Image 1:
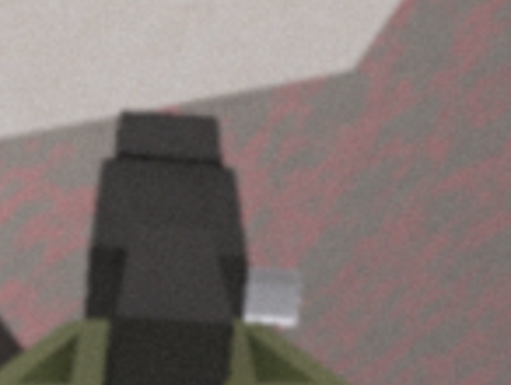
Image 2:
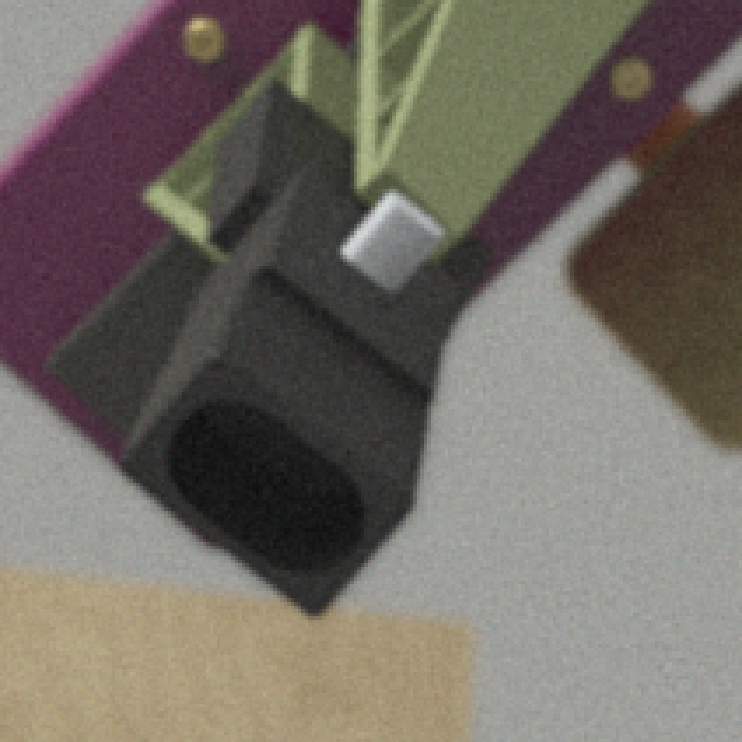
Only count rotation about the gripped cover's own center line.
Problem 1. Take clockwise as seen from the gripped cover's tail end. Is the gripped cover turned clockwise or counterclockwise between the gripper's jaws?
Clockwise
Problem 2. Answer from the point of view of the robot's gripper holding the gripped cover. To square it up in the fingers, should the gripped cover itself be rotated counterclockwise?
Yes
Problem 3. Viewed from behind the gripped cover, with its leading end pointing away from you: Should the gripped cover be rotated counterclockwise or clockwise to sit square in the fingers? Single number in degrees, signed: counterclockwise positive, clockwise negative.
5
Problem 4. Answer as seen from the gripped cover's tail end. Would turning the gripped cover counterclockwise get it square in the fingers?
Yes
